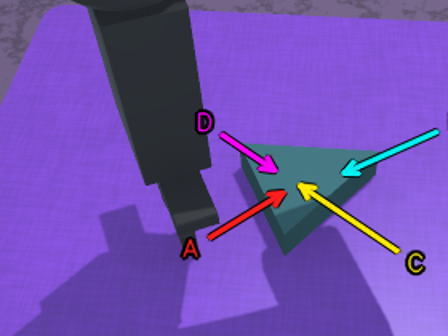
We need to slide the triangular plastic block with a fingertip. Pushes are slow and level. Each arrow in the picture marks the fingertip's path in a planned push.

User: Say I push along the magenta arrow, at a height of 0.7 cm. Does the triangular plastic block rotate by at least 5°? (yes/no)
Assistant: yes
